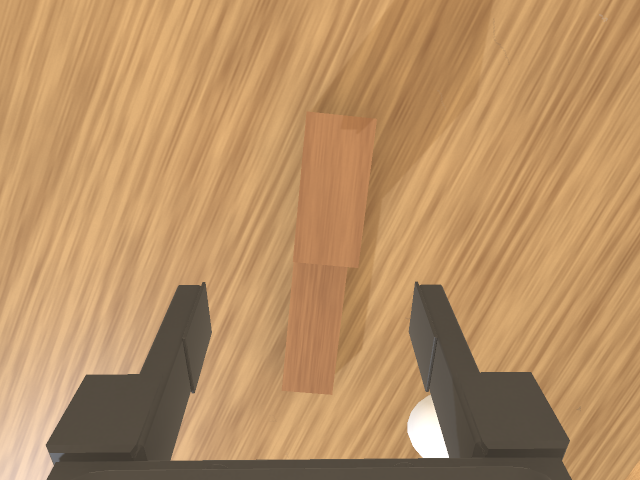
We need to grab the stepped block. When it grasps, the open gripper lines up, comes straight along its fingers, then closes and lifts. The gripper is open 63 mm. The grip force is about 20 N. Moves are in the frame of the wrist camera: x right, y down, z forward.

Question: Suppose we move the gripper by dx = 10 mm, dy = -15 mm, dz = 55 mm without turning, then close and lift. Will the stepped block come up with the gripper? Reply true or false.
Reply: true

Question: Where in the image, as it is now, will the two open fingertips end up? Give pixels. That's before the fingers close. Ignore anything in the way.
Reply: [261, 254] and [409, 254]

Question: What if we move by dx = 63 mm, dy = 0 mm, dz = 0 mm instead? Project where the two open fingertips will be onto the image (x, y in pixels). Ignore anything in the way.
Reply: [411, 307] and [611, 307]

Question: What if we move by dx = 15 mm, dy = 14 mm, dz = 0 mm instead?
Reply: [258, 354] and [460, 353]

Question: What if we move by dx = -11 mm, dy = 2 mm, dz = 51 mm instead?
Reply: [211, 294] and [361, 294]

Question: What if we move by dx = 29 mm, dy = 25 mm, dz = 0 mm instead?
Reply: [302, 387] and [503, 386]

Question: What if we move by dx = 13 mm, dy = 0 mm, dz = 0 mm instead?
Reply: [252, 307] and [454, 307]

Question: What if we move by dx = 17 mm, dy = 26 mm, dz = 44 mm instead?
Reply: [277, 356] and [432, 355]

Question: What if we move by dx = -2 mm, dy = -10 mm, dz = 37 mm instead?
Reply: [225, 267] and [387, 267]

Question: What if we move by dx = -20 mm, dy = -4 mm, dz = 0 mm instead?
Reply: [144, 294] and [347, 293]
